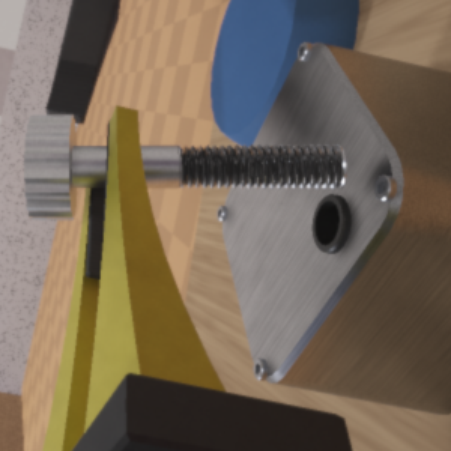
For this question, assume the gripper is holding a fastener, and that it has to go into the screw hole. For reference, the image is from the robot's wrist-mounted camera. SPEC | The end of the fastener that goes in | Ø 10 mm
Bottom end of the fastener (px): [340, 166]
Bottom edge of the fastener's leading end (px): [341, 188]
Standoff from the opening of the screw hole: 3.7 mm
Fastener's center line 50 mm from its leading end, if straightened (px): [118, 119]
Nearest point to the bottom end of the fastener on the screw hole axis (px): [311, 219]
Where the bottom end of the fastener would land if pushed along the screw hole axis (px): [356, 170]
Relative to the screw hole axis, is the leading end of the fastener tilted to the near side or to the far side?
Near side
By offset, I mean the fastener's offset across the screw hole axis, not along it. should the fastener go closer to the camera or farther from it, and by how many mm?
farther from the camera, 8.0 mm
